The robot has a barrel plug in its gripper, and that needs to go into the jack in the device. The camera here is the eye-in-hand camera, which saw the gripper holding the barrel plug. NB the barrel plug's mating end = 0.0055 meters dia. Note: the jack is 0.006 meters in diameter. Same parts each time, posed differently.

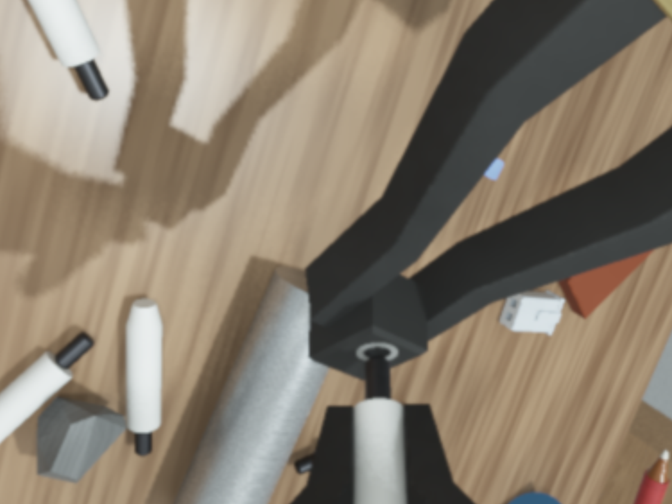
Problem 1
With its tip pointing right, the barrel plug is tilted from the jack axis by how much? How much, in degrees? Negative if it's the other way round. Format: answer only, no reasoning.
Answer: 0
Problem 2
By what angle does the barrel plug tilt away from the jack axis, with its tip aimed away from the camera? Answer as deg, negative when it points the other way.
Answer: 0
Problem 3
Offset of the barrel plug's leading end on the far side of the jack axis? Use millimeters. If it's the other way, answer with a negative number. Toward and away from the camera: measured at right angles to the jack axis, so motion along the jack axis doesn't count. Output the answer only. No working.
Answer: -0.2

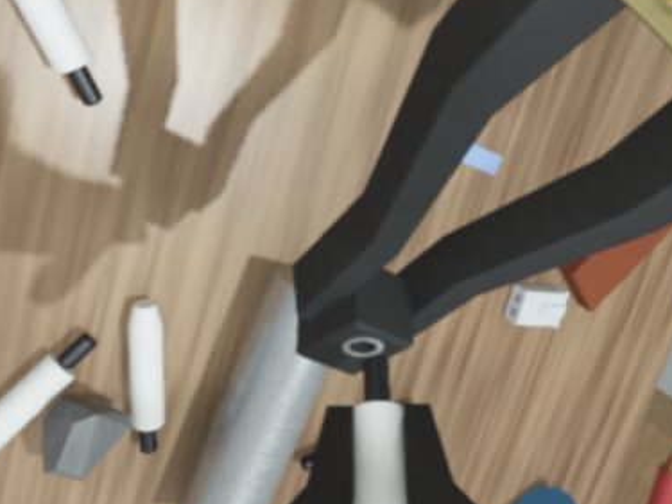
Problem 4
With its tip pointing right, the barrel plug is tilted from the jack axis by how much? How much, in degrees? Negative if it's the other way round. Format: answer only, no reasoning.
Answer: -1
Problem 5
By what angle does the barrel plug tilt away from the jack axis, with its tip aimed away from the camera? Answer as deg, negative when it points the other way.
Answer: -5
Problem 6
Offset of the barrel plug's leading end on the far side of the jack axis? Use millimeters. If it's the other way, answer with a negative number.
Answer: -2.9

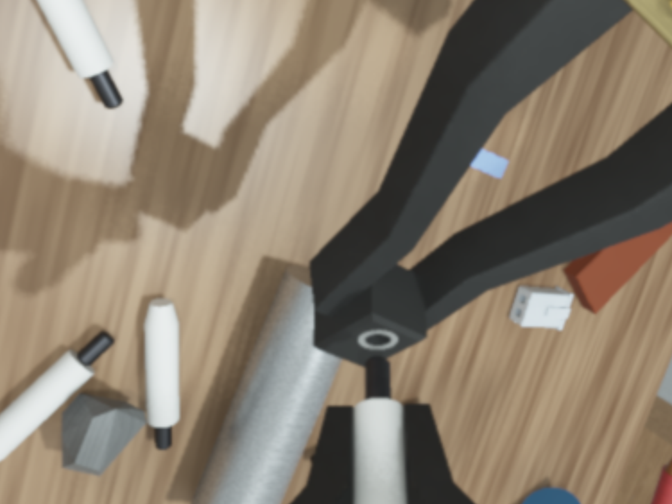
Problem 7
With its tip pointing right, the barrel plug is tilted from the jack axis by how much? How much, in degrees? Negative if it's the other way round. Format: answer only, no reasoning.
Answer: 0
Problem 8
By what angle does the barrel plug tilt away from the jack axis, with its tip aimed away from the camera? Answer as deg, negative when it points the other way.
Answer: 0
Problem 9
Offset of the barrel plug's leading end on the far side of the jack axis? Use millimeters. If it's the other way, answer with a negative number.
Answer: -5.5

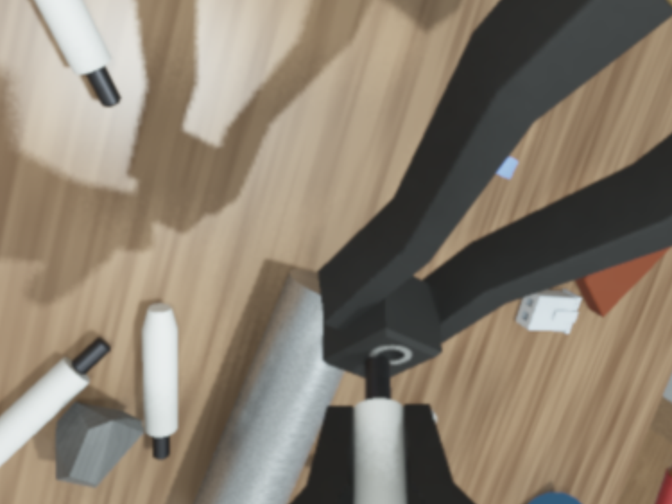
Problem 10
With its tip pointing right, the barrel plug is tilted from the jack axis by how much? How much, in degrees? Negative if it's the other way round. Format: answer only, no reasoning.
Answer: 0
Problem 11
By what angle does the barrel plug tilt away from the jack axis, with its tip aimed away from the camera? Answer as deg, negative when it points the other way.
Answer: 0
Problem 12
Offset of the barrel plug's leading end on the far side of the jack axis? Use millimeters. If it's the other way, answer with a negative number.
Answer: 0.0

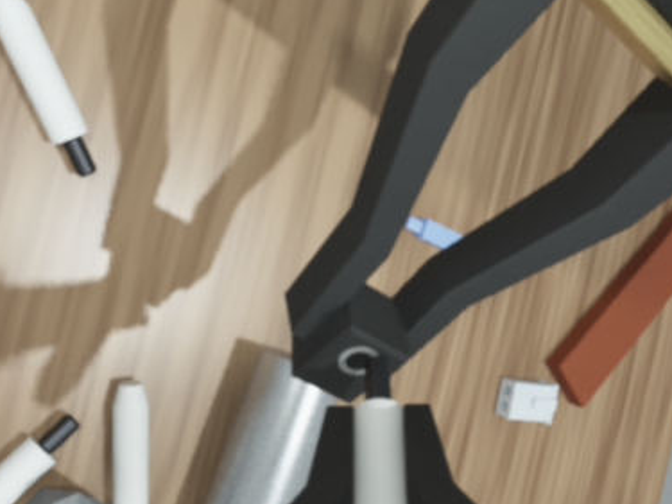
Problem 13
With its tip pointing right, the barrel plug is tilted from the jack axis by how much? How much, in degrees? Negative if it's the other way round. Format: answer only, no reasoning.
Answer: 4
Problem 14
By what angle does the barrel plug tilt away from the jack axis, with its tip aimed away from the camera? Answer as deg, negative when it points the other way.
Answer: -15
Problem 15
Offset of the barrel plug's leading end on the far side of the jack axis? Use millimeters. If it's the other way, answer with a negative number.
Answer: -1.7

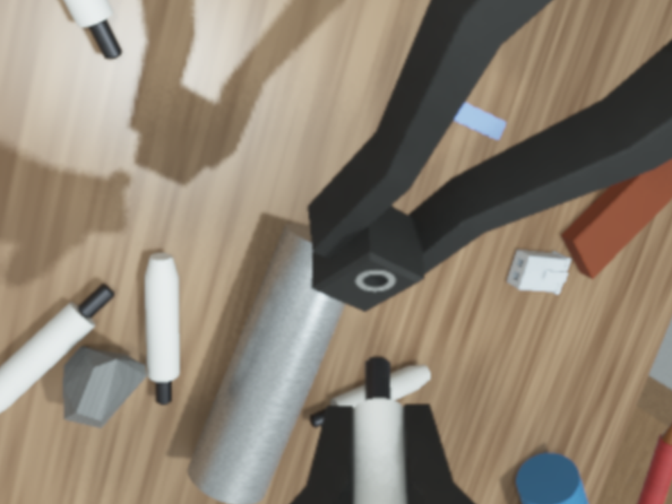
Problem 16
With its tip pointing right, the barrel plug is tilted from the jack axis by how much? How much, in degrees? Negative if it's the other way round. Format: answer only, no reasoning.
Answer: 0
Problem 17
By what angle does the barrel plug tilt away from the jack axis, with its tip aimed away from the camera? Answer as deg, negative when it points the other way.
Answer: 0
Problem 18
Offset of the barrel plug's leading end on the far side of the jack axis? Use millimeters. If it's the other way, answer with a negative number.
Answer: 0.0

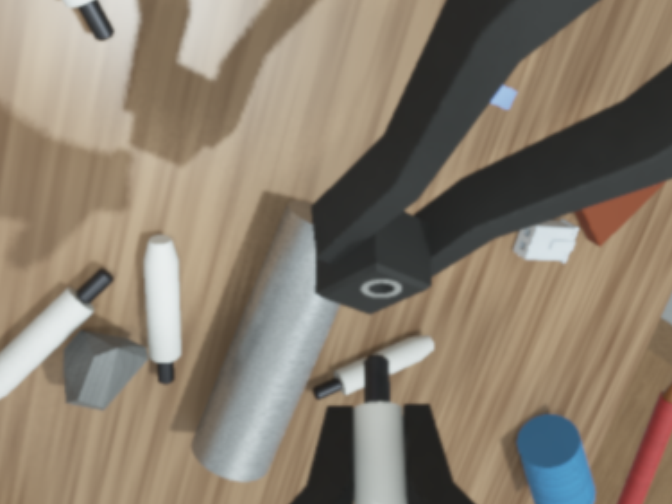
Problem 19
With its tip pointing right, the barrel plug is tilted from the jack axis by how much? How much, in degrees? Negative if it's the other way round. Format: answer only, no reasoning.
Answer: -1
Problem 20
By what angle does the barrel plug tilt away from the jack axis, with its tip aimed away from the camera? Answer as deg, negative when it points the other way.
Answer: -1
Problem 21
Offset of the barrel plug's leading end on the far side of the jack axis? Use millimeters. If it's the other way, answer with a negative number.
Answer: 0.7

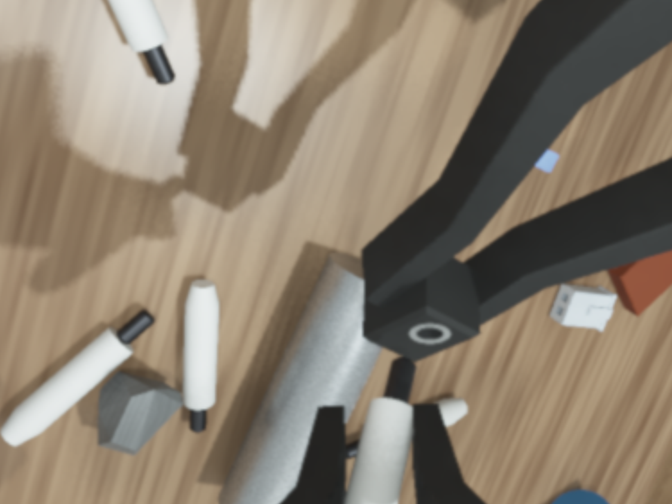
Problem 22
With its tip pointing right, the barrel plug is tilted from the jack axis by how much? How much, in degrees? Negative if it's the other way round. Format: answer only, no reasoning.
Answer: 12
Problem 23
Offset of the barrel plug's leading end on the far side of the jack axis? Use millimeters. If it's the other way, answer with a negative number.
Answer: -0.6
